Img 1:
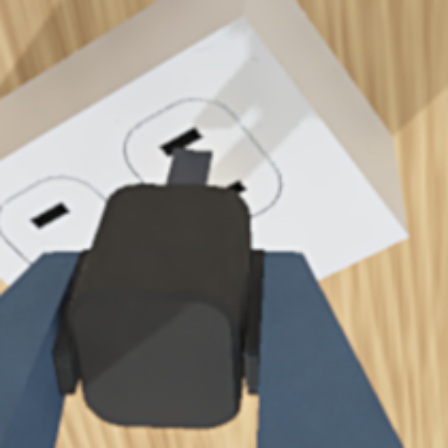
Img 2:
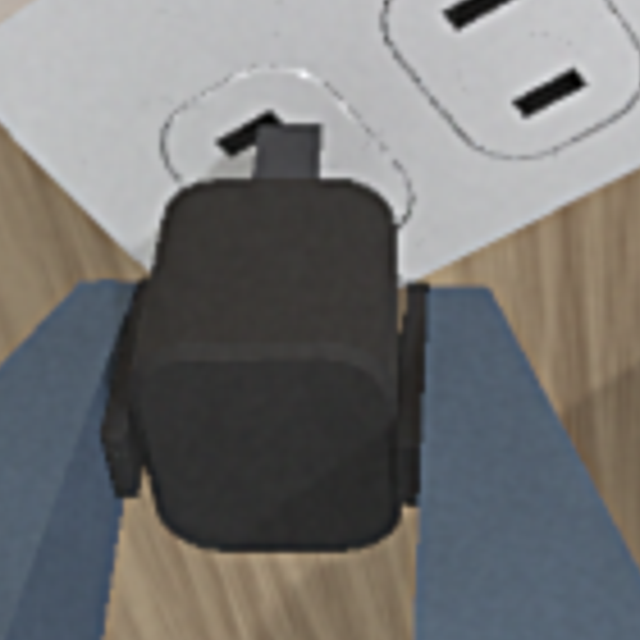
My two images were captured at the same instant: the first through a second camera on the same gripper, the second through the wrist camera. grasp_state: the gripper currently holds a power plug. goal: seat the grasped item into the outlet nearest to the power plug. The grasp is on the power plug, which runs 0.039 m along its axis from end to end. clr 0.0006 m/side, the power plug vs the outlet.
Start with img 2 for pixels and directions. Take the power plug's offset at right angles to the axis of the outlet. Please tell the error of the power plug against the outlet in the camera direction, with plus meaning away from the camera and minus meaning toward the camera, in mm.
-1 mm
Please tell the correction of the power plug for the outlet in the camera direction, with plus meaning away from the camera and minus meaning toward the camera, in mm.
+1 mm
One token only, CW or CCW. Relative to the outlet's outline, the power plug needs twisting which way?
CCW
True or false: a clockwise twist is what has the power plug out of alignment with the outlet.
True
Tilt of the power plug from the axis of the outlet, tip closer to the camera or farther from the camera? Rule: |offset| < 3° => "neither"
neither
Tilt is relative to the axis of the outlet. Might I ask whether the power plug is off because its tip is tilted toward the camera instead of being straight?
No
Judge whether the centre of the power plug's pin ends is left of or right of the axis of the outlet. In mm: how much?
right, 1 mm
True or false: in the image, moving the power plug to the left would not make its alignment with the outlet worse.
True
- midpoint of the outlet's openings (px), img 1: (203, 168)
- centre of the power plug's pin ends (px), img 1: (196, 182)
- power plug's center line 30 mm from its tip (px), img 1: (167, 314)
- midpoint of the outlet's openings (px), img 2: (287, 174)
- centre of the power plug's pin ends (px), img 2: (295, 178)
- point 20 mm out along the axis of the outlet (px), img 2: (269, 305)
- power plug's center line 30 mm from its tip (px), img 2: (276, 384)
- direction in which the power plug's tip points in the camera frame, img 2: [-0.04, -0.52, 0.86]
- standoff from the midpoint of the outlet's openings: 2 mm
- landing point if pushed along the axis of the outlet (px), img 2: (296, 165)
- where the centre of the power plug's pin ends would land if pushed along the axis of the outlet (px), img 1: (197, 174)
